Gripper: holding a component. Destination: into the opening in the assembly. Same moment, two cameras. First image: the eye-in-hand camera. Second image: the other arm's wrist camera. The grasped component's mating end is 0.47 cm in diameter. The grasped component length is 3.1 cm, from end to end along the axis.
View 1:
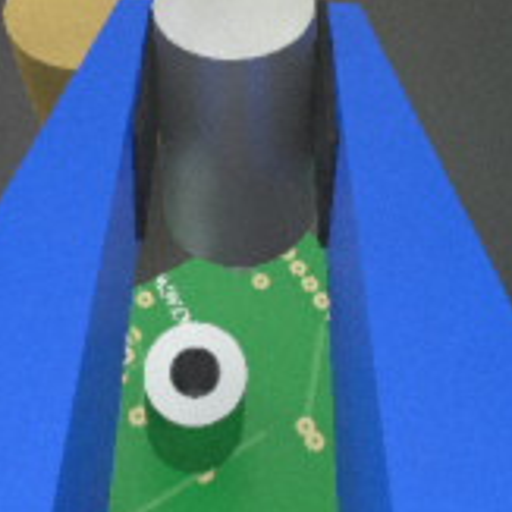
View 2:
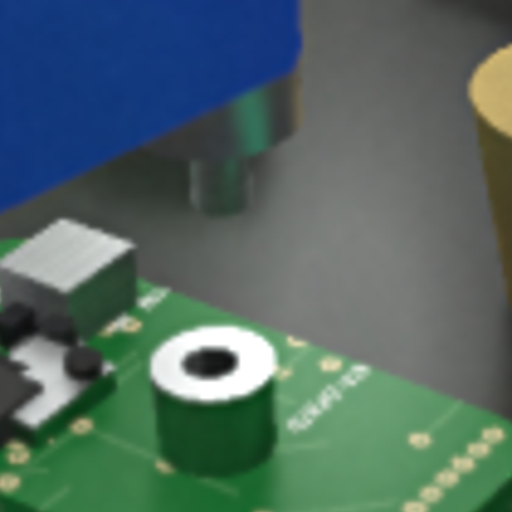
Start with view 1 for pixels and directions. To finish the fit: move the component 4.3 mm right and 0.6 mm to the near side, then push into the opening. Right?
Not yet. That move goes the wrong way. Tilt the component's tail end 2.5° right, pivoting on its lower end. Shift the component 4.3 mm left and 0.6 mm to the near side. Then guide it straight in.
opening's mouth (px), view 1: [195, 371]
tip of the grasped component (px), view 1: [240, 252]
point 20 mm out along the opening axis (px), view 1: [195, 243]
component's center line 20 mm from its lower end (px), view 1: [236, 98]
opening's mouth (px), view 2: [211, 362]
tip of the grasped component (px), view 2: [223, 203]
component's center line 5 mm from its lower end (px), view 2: [218, 148]
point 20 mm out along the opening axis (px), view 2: [196, 161]
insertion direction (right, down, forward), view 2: [0.09, 0.81, 0.58]
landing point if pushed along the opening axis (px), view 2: [236, 386]
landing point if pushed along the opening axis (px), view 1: [236, 366]
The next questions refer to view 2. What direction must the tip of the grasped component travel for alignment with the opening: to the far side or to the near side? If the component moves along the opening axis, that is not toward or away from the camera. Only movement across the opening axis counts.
far side
